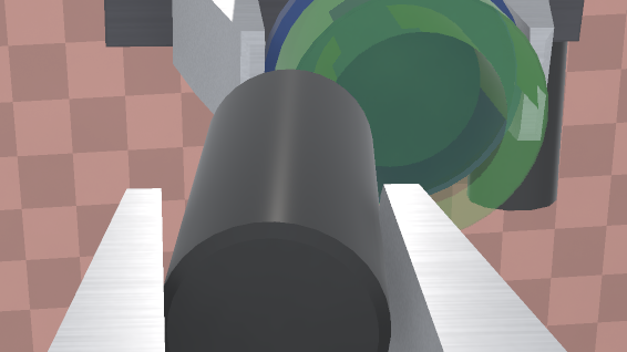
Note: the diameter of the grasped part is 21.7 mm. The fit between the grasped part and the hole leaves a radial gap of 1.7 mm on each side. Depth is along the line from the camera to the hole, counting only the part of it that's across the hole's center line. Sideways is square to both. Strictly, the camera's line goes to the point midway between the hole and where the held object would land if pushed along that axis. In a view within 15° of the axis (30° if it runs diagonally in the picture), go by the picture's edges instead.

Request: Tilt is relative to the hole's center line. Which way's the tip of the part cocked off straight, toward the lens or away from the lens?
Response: Away
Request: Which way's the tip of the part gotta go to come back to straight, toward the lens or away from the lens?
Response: Toward
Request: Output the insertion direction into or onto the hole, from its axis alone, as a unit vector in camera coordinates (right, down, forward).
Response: [0.02, -0.41, 0.91]
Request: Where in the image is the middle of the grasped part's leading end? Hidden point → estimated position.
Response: (288, 147)
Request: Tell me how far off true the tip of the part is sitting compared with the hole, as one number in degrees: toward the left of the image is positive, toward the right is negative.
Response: -6°
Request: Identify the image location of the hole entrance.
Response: (414, 122)
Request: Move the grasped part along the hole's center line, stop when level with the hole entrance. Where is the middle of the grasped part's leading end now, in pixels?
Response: (283, 125)
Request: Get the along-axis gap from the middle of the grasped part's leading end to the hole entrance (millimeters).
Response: 9.2 mm
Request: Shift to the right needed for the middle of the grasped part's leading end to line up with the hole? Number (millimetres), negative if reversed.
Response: +16.7
